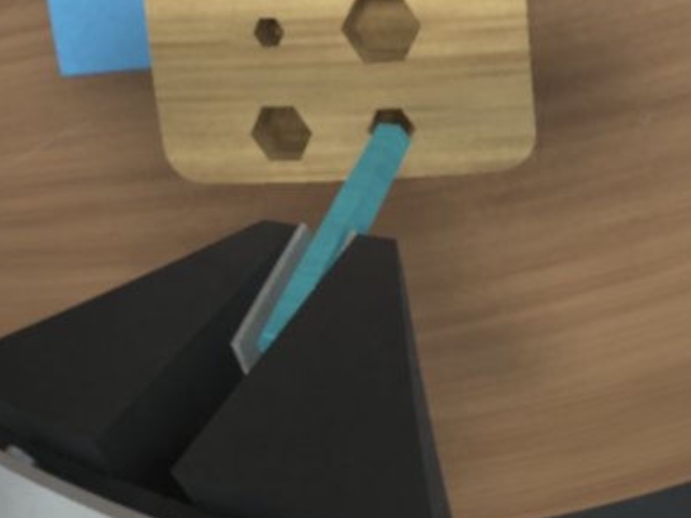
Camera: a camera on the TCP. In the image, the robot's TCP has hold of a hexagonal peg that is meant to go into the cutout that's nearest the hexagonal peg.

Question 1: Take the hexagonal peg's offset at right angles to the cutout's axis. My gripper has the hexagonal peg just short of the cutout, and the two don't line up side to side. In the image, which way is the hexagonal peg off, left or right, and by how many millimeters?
Right, 0.8 mm
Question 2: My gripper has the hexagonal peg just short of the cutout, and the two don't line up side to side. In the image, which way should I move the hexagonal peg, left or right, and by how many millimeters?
Left, 0.8 mm
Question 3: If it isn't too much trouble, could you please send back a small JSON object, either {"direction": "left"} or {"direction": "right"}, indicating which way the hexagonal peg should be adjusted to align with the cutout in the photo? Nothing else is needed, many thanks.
{"direction": "left"}
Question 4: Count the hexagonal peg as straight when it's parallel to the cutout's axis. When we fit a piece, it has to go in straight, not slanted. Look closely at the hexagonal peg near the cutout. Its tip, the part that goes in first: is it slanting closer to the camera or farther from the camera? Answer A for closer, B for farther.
A
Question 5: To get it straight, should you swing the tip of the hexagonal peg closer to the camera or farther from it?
farther
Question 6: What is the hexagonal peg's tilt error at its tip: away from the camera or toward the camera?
The tip is off by 21° toward the camera.
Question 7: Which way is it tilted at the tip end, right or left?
right
